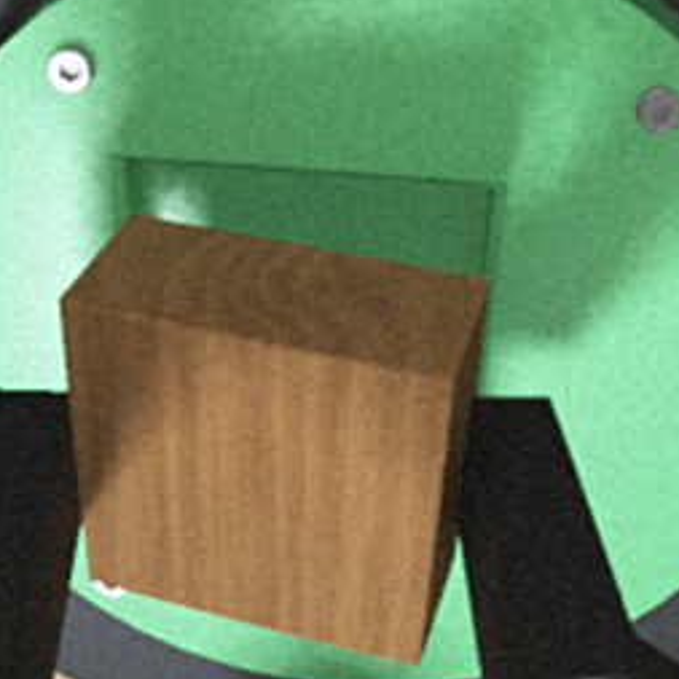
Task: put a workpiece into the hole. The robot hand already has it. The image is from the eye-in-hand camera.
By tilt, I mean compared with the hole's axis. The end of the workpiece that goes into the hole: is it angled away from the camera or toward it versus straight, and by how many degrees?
Toward the camera, 2°
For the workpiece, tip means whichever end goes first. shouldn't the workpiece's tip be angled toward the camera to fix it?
no
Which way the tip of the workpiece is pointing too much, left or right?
It points too much to the right.
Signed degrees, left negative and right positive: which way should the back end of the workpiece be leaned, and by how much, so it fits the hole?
+11°
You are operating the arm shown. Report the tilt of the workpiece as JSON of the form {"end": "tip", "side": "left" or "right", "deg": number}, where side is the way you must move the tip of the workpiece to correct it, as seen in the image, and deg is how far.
{"end": "tip", "side": "left", "deg": 11}
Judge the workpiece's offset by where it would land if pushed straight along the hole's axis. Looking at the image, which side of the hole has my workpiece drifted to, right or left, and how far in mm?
Right, 1 mm
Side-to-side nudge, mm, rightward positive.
-1 mm
